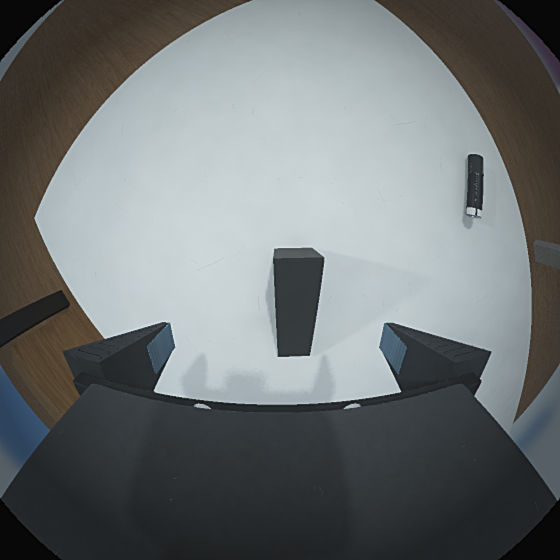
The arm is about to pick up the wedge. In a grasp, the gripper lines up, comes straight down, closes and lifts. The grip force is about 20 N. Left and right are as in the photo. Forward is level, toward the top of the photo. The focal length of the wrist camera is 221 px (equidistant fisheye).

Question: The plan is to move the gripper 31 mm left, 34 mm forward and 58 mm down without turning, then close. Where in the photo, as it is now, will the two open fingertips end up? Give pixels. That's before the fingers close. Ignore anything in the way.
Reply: (163, 251) and (306, 248)

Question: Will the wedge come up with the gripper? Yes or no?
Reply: No
